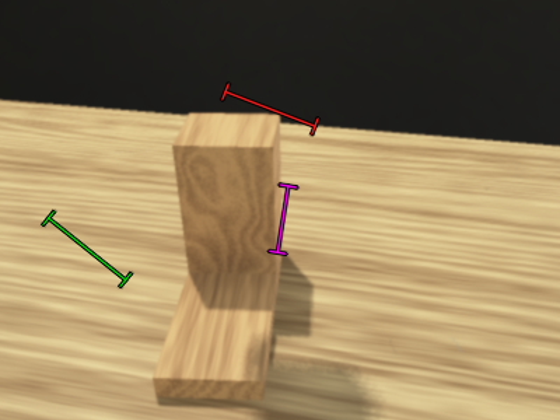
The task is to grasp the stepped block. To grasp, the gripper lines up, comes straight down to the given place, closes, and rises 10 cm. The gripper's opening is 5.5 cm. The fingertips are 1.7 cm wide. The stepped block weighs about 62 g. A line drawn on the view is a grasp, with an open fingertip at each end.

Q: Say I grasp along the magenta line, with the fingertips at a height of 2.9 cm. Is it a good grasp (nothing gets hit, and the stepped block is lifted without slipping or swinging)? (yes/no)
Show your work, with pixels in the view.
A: Open fingertips: [277, 252] and [288, 186]
Way in: clear.
The fingers overlap it by 3.7 cm from their tips.
Width at the pads: 3.2 cm
Once gripped, the pads press on it head-on.
Weight: about 62 g
Center of mass: [231, 228], 2.0 cm horizontally from the middle of where it's gripped
The pads can hold that.
Answer: yes
